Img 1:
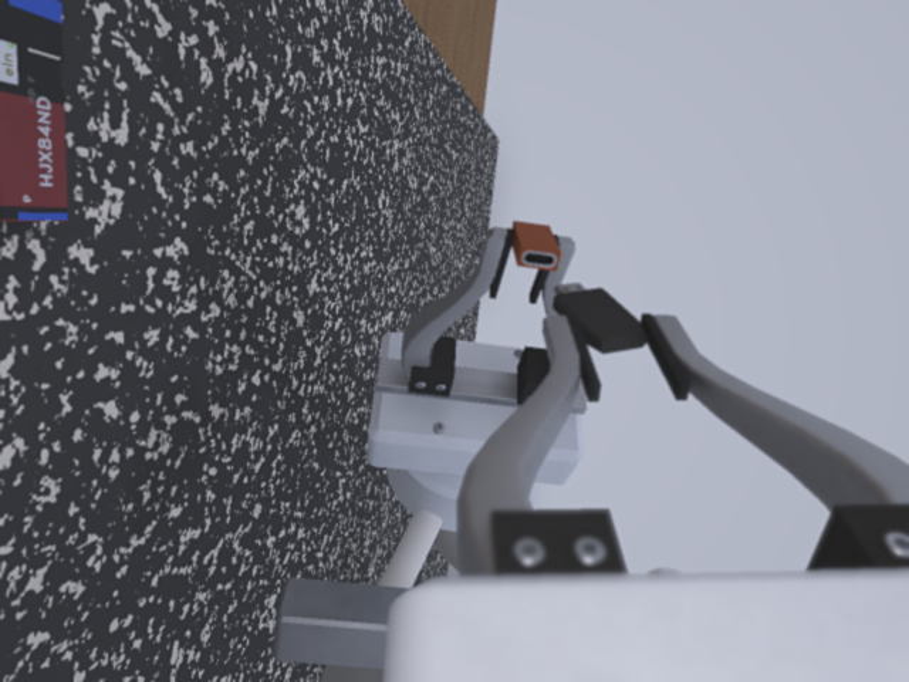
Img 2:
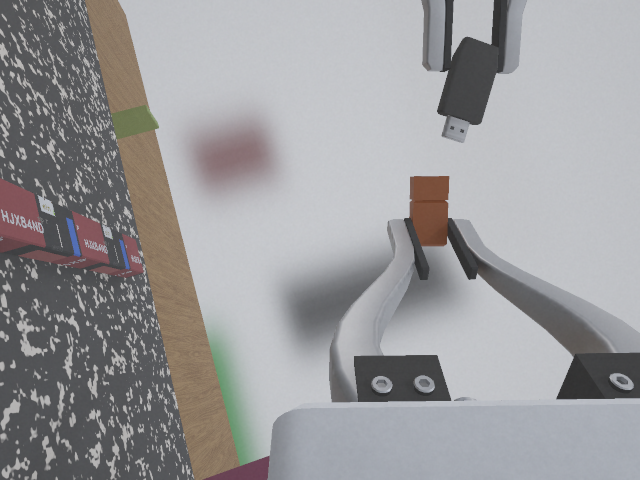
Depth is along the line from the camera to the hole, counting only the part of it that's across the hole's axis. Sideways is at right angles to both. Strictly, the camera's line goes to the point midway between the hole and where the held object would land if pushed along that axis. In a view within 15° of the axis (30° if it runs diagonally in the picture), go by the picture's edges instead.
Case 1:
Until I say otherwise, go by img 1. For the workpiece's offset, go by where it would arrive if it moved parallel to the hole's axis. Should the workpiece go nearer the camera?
Yes

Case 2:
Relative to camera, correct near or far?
Near

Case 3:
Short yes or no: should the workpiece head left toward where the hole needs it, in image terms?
Yes

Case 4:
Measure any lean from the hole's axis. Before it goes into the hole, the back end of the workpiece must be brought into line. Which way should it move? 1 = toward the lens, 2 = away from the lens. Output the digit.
1

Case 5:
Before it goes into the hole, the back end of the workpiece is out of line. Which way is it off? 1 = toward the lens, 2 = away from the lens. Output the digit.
2

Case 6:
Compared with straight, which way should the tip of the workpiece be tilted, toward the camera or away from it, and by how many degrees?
Away from the camera, 7°

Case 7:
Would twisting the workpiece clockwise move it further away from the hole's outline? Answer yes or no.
No

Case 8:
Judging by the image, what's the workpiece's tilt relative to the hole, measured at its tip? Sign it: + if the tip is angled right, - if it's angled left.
-13°

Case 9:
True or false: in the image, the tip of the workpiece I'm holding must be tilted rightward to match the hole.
True

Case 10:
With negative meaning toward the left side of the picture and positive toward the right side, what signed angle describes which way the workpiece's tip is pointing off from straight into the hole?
-13°
